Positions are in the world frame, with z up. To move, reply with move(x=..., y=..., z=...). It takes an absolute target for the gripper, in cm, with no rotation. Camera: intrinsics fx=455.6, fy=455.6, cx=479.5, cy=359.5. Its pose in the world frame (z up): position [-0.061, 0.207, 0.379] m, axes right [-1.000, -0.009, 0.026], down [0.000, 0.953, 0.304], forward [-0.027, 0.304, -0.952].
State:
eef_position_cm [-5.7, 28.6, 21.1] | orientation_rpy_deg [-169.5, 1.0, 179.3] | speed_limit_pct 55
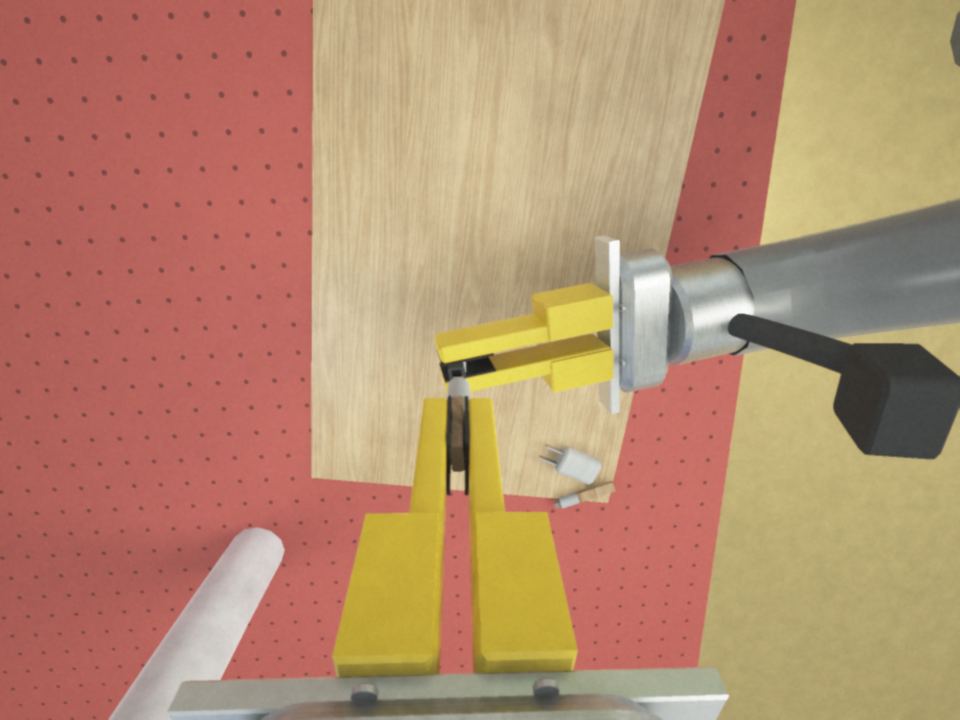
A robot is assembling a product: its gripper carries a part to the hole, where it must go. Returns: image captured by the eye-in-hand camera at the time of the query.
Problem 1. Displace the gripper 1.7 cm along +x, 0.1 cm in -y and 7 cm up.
move(x=-4.0, y=28.5, z=28.1)
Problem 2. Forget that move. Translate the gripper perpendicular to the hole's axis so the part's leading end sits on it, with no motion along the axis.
move(x=-5.5, y=29.7, z=21.0)
